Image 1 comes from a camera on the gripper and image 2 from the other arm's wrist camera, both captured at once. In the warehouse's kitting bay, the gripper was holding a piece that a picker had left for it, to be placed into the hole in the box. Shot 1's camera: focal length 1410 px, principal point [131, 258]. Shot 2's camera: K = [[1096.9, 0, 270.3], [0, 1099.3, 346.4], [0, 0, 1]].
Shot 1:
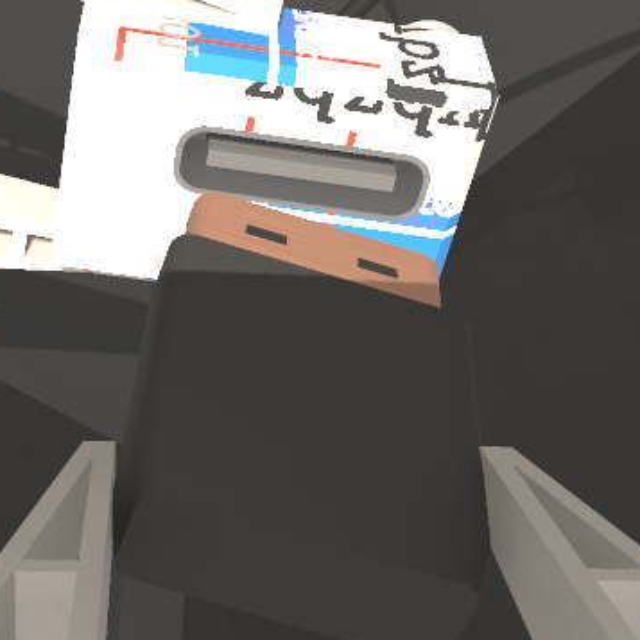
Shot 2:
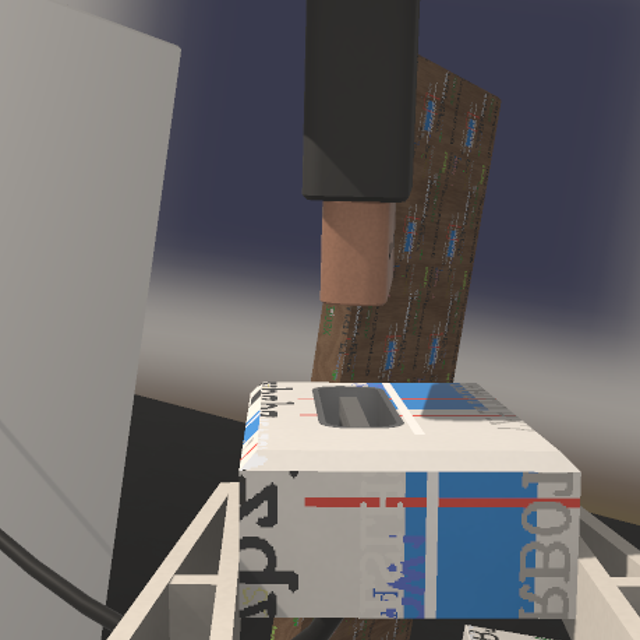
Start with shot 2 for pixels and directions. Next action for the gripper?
Tilt the piece's tail end 4 degrees away from the viewer, pivoting on its tip. Twist it 8 degrees anticlockwise, as seen from its tail end. Move the piece 0.5 mm to the left and 0.8 mm toward the viewer. Then slide it straight in.
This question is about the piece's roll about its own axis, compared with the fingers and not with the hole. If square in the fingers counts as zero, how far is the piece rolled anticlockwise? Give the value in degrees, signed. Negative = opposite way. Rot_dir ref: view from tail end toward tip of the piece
-15
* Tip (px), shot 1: [311, 248]
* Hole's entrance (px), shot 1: [301, 174]
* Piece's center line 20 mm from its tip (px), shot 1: [306, 360]
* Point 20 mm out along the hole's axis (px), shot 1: [307, 271]
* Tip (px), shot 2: [359, 289]
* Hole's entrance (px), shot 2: [354, 405]
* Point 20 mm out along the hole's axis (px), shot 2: [355, 246]
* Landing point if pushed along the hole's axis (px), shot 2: [358, 404]
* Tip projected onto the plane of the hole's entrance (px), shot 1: [306, 179]
